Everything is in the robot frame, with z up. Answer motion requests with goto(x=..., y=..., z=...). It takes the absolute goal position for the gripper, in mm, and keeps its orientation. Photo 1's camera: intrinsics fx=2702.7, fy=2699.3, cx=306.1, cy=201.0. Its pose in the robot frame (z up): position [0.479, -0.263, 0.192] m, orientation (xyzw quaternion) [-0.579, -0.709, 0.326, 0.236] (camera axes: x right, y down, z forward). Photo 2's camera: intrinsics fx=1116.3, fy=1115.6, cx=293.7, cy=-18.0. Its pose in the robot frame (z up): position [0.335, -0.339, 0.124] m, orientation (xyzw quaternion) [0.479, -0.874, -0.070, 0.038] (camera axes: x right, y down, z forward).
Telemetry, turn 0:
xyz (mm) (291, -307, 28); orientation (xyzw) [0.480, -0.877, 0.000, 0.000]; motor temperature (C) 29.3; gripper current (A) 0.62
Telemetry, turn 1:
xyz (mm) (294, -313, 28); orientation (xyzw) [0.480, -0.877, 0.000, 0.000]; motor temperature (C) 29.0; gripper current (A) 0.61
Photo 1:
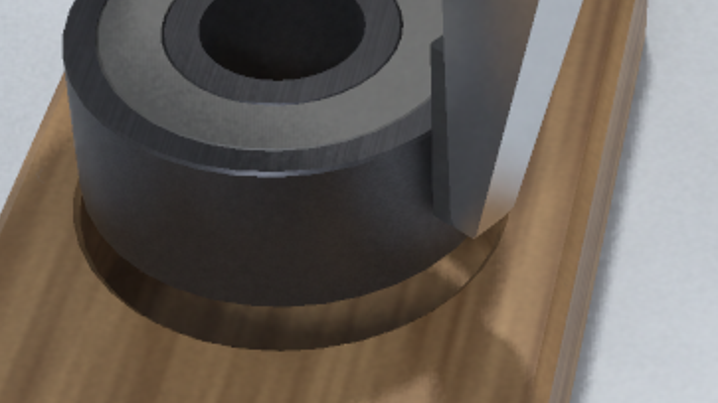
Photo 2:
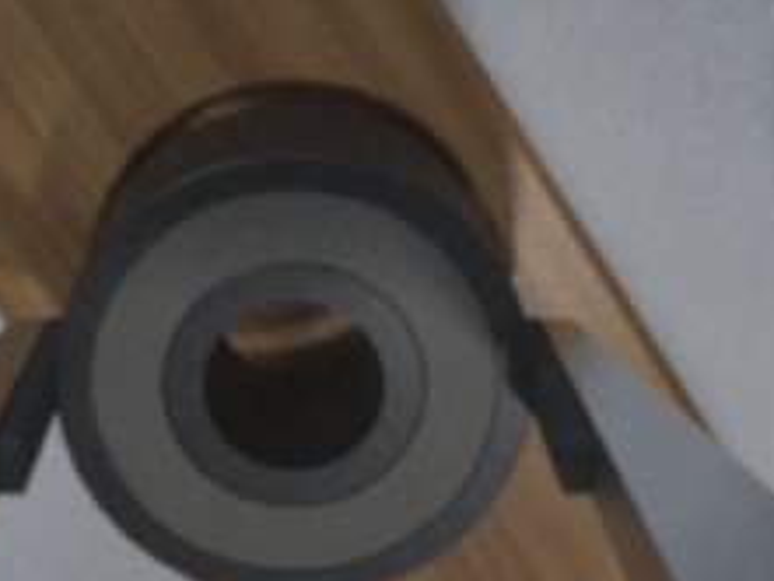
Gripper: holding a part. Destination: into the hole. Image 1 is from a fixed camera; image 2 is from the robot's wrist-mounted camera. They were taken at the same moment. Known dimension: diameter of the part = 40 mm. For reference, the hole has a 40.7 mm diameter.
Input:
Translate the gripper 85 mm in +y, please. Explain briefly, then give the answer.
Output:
Now at (294, -313, 28)
Move by (0, 85, 0)
x: 294 + 0 = 294
y: -313 + 85 = -228
z: 28 + 0 = 28
So: goto(x=294, y=-228, z=28)
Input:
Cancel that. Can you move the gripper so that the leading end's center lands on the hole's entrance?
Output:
goto(x=294, y=-313, z=23)
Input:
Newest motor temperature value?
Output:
29.0 C
